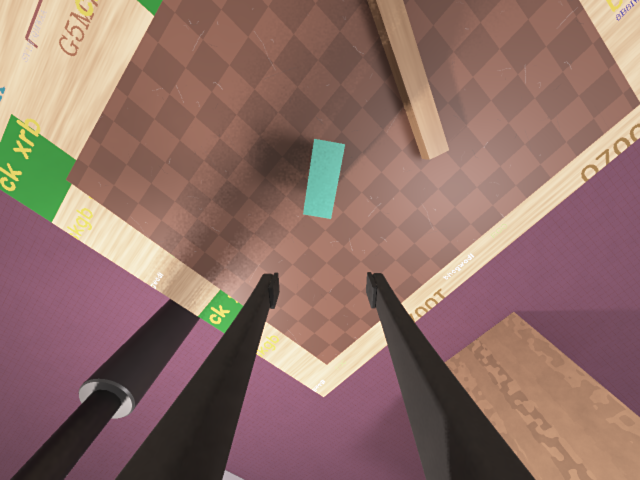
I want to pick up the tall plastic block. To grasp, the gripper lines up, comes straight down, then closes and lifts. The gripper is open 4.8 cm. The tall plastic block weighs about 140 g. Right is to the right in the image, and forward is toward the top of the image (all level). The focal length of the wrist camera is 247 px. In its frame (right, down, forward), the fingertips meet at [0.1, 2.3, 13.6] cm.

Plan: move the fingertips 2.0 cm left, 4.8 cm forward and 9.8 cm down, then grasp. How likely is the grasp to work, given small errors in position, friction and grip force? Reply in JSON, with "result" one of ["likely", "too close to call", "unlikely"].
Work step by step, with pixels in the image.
Open fingertips: [271, 175] and [327, 175]
Their height above the table: 9.1 cm
Way in: a finger hits the tall plastic block at [328, 170].
Answer: {"result": "unlikely"}
